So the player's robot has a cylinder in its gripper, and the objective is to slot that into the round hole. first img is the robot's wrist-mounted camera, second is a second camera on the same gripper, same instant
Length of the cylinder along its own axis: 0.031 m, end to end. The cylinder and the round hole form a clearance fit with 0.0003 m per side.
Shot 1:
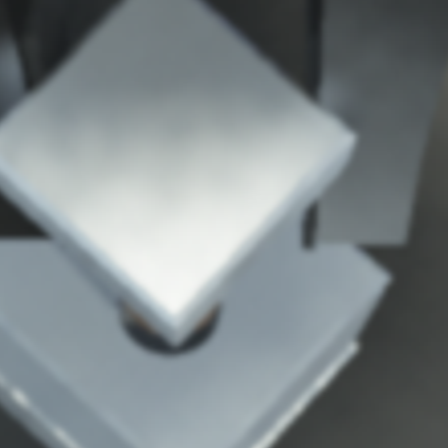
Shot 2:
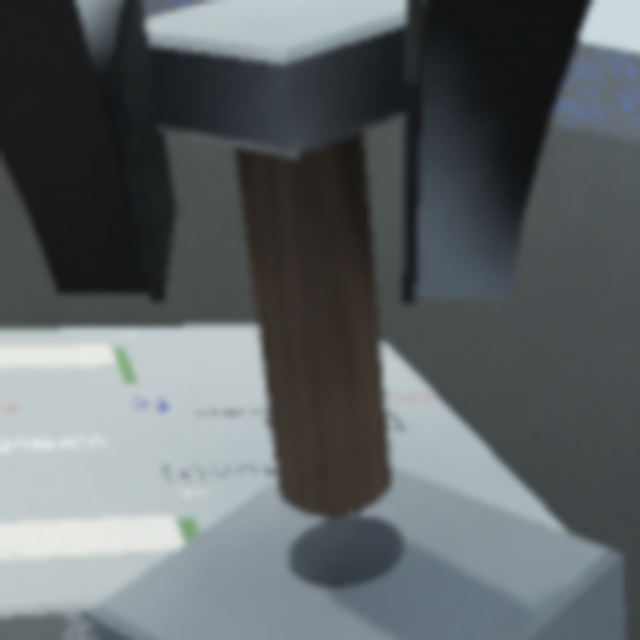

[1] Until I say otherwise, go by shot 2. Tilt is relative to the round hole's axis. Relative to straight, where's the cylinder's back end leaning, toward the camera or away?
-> It's leaning away from the camera.

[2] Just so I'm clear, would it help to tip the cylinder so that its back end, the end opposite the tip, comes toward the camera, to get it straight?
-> Yes

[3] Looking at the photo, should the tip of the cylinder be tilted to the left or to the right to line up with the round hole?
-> To the right.
